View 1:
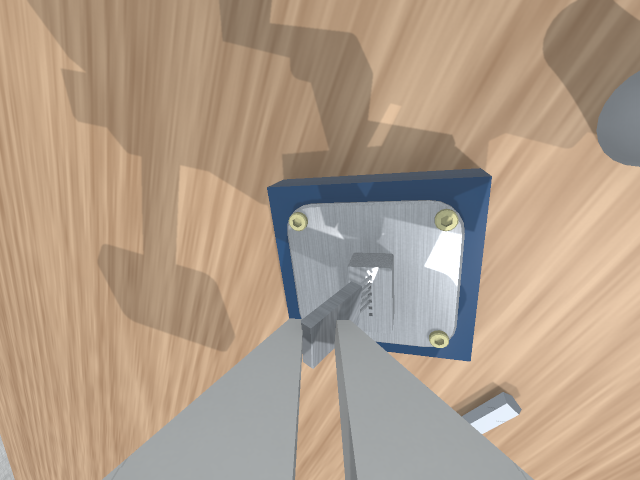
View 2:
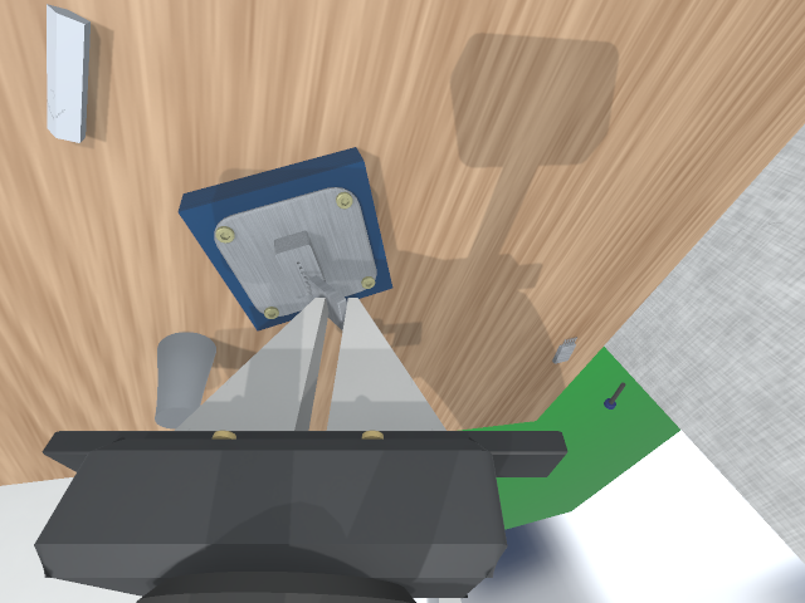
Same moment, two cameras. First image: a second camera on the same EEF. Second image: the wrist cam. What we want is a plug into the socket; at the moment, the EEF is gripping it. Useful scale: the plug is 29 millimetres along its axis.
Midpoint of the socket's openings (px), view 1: (370, 301)
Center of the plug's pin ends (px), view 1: (370, 290)
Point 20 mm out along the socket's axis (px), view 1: (359, 345)
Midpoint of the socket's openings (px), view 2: (302, 273)
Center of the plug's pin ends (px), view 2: (306, 282)
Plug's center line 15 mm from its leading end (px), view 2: (325, 299)
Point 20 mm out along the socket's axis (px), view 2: (308, 305)
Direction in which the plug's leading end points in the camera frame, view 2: [-0.65, -0.46, 0.60]
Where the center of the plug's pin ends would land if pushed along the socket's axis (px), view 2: (305, 281)
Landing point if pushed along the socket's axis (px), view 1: (370, 288)

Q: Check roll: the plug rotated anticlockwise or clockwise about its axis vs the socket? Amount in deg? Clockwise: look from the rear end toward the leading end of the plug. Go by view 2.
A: 8° clockwise

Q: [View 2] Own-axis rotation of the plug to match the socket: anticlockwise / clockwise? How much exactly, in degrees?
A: 8° anticlockwise

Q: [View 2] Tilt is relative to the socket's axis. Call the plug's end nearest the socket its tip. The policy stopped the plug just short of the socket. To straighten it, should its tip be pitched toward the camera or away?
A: Its tip should be pitched toward the camera.

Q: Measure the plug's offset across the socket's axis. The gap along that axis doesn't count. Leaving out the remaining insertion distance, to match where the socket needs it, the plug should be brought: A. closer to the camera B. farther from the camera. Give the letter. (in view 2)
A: A

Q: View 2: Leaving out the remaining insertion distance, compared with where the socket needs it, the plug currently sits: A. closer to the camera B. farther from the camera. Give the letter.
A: B

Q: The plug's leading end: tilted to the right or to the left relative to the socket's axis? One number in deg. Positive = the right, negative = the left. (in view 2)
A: -24

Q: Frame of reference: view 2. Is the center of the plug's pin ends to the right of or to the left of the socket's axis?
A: Right

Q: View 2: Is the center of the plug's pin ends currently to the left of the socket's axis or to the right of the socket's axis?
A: Right

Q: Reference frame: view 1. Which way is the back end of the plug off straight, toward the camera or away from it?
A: Away from the camera, by 7°.
